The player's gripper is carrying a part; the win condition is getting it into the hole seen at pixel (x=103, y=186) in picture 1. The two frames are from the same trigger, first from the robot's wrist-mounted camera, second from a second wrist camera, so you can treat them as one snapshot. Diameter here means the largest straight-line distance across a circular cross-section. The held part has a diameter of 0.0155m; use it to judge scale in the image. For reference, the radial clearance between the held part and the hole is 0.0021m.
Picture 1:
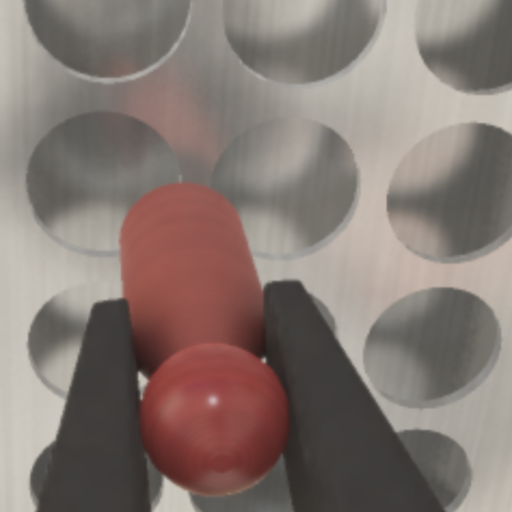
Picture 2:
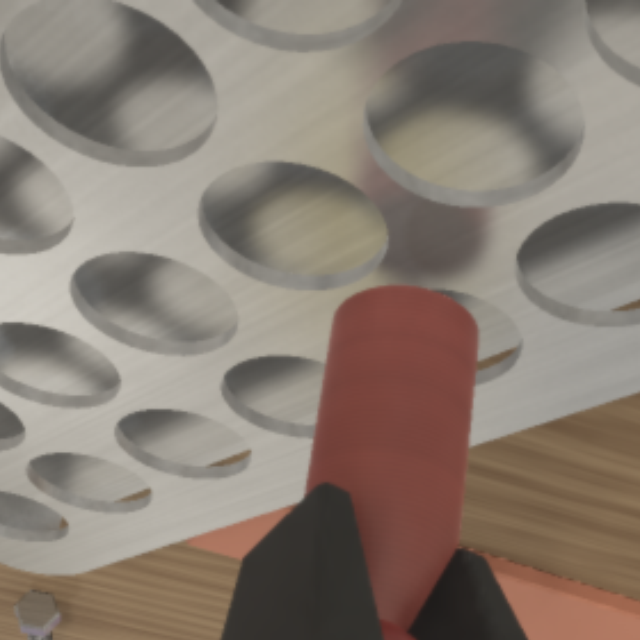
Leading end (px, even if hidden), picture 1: (181, 239)
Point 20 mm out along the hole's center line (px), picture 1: (106, 253)
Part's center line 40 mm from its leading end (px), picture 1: (214, 418)
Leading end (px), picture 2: (405, 327)
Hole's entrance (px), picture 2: (435, 341)
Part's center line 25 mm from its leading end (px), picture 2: (378, 542)
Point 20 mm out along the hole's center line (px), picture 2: (418, 495)
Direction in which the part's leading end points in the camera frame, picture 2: [0.13, -0.90, 0.42]
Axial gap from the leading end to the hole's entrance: 5.7 mm
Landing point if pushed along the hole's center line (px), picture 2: (411, 284)
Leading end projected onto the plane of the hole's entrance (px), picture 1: (178, 221)

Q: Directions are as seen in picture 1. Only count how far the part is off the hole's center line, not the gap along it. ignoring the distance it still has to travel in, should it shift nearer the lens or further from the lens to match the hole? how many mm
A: nearer the lens, 5.8 mm

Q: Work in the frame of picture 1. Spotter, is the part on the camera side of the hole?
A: No

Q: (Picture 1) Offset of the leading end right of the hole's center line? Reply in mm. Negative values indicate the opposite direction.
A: 8.9

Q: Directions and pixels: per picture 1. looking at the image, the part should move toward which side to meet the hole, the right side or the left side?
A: the left side

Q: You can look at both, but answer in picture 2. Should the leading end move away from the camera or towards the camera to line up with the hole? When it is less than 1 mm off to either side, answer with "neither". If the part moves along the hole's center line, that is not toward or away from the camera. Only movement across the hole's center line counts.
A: Away

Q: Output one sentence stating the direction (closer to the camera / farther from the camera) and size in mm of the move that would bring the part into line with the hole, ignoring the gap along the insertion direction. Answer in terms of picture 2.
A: Move it 10.1 mm farther from the camera.
